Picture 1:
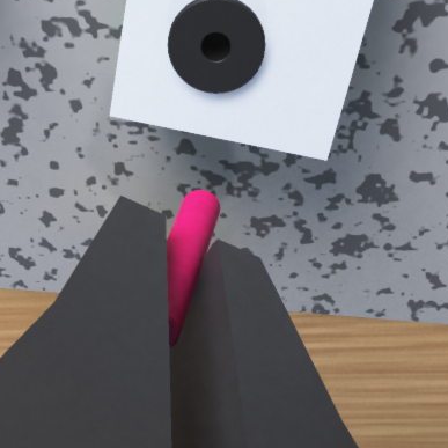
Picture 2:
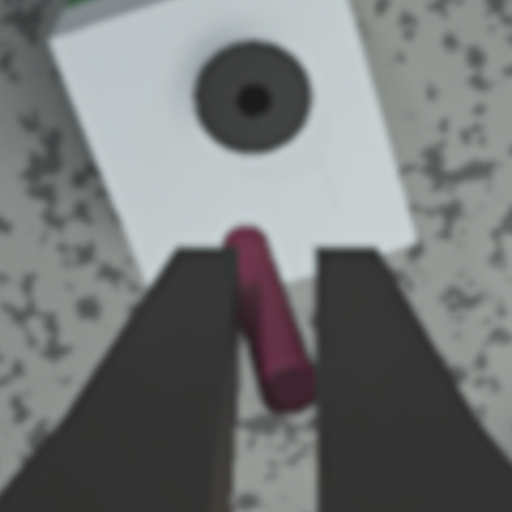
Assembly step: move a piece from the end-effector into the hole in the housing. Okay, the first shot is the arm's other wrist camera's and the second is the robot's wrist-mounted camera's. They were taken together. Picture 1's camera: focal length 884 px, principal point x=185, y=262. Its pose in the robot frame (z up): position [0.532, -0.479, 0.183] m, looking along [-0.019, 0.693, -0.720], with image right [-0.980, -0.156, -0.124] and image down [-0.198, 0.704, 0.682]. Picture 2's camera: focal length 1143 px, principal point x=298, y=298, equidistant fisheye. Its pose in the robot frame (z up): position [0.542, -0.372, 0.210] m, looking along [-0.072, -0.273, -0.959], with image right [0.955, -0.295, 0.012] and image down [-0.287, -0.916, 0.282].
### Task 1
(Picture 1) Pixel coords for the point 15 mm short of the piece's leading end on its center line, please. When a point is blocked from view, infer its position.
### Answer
x=182, y=258
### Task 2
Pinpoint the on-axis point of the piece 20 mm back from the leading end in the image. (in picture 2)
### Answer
x=270, y=329
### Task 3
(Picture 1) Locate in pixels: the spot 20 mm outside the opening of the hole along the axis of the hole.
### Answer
x=209, y=80
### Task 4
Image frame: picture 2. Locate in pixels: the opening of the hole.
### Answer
x=253, y=100
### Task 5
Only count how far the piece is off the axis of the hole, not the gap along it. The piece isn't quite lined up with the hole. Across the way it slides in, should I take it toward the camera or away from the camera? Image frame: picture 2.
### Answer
away
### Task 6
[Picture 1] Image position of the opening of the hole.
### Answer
x=215, y=47
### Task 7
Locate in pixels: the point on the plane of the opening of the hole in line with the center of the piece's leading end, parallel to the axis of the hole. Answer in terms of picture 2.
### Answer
x=231, y=79
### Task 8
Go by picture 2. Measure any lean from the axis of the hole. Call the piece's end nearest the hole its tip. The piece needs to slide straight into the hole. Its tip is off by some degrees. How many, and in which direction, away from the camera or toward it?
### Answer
2 degrees, away from the camera.
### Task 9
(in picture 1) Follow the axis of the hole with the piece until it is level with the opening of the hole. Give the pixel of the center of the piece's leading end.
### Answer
x=222, y=71
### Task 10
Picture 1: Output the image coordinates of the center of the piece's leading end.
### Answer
x=201, y=206
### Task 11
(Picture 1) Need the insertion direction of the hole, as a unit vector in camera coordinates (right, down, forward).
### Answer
[0.09, -0.51, 0.86]
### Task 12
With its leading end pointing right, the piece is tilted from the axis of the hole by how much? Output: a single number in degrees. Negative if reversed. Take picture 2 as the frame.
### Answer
-5
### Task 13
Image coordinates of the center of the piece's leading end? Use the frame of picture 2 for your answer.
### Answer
x=244, y=244
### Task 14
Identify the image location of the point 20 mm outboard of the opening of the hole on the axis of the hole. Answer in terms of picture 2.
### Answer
x=259, y=145
